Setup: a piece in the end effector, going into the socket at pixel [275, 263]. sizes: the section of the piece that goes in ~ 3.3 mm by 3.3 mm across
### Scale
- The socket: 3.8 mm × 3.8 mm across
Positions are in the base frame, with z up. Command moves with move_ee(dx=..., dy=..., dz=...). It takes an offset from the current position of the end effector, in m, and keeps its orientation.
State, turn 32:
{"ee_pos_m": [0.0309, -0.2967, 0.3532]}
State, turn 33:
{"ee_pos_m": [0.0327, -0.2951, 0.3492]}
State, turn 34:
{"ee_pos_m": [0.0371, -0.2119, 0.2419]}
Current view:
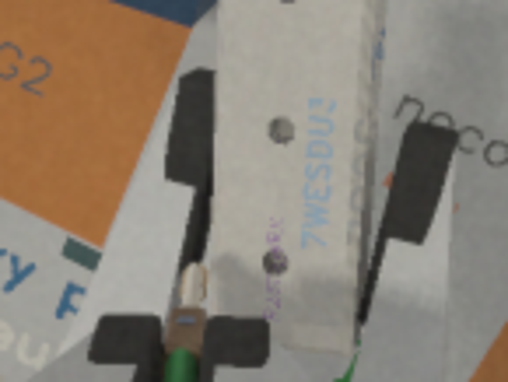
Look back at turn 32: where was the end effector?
[0.0309, -0.2967, 0.3532]

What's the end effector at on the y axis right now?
-0.2119

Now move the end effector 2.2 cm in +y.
move_ee(dx=0.0000, dy=0.0220, dz=0.0000)
